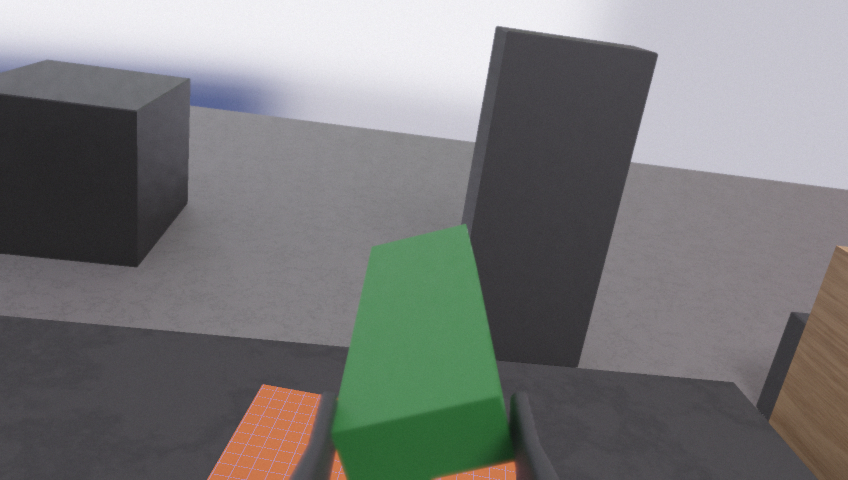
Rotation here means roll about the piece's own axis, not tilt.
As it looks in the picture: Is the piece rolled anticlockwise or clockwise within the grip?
anticlockwise
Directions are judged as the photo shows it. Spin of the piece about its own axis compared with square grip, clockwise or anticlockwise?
anticlockwise
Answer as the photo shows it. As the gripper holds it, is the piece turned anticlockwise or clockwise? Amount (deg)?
anticlockwise, 14°
